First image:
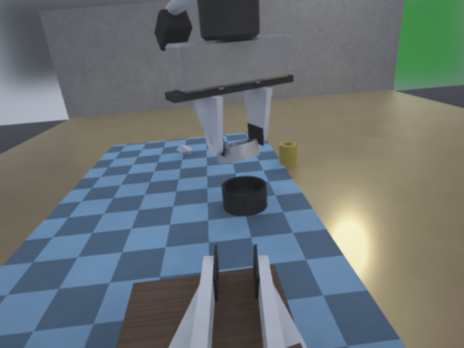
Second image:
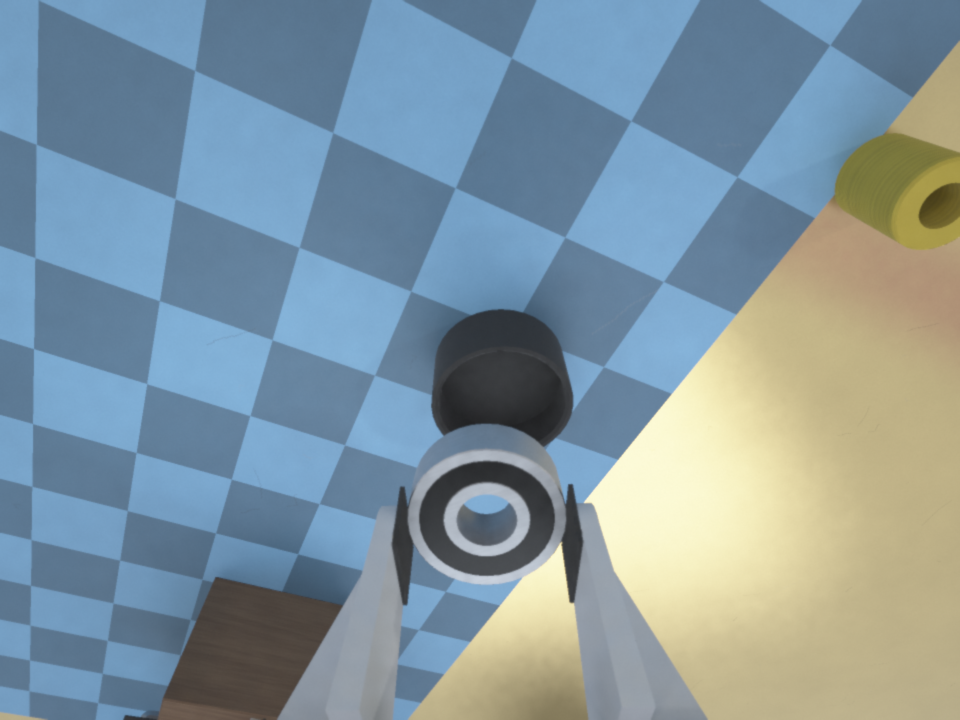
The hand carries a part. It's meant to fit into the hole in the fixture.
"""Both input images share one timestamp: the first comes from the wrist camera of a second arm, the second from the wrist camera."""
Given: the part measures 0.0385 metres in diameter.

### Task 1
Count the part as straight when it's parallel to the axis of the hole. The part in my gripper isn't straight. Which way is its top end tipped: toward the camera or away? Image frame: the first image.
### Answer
Away from the camera.
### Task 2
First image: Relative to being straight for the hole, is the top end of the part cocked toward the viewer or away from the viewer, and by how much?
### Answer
Away from the viewer, 12°
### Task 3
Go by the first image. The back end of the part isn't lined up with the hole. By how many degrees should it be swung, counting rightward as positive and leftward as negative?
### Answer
+8°
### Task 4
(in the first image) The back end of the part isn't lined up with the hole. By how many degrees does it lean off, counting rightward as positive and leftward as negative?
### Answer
-8°
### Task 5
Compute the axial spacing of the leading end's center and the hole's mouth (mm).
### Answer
30
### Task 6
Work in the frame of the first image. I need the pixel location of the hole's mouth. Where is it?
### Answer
(243, 184)
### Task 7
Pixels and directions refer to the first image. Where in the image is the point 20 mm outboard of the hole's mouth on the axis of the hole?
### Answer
(242, 165)
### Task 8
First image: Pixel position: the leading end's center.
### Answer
(238, 158)
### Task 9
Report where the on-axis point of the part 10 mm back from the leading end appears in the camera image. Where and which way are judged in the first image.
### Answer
(236, 147)
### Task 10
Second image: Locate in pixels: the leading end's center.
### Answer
(486, 490)
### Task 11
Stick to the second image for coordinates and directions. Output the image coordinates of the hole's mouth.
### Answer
(502, 406)
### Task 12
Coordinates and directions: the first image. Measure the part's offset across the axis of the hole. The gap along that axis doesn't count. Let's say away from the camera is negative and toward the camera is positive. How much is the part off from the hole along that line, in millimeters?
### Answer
+6 mm
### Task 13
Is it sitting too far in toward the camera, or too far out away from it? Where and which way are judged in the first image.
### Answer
Too far in toward the camera
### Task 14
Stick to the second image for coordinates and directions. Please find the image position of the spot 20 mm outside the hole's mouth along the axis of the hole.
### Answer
(506, 452)
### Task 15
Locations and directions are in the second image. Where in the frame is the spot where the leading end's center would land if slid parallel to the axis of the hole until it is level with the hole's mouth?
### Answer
(483, 417)
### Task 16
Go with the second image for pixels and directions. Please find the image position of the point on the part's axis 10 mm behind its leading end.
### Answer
(486, 512)
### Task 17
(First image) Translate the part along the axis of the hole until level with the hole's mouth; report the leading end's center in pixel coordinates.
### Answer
(241, 187)
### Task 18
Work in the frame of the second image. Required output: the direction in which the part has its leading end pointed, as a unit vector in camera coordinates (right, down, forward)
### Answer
[0.00, -0.33, 0.94]
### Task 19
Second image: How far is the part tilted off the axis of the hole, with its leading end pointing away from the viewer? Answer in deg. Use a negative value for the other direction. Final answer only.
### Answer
15
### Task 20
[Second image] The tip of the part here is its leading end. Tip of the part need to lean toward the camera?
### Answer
Yes
